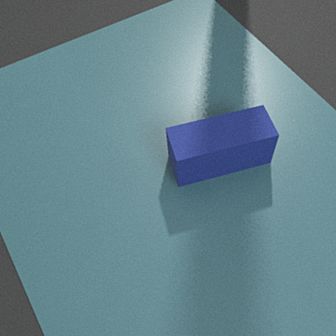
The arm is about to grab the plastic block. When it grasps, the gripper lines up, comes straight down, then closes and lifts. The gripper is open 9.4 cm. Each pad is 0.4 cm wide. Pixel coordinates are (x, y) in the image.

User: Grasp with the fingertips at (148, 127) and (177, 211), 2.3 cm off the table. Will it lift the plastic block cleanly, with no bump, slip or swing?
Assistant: No.
